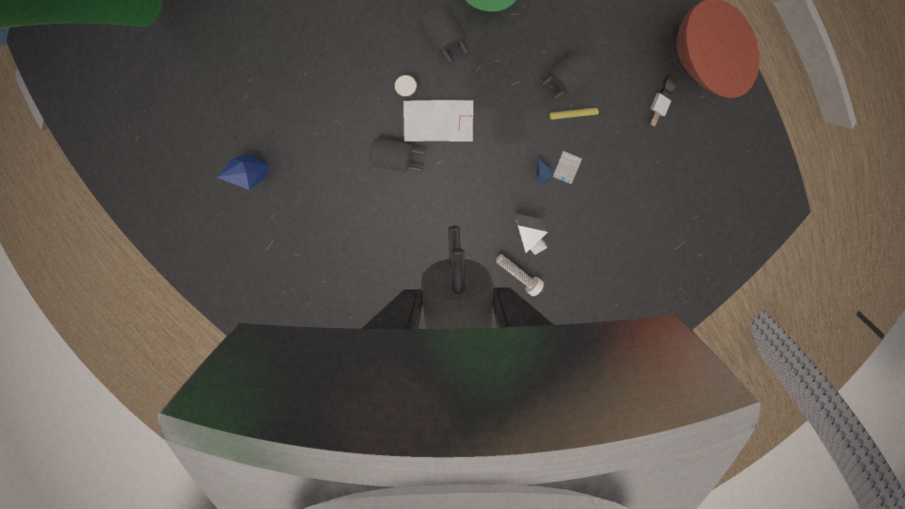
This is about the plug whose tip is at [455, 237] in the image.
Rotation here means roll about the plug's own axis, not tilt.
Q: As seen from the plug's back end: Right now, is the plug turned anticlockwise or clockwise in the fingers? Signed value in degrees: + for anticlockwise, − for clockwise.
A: -3

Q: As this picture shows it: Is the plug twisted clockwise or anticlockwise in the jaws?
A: Anticlockwise
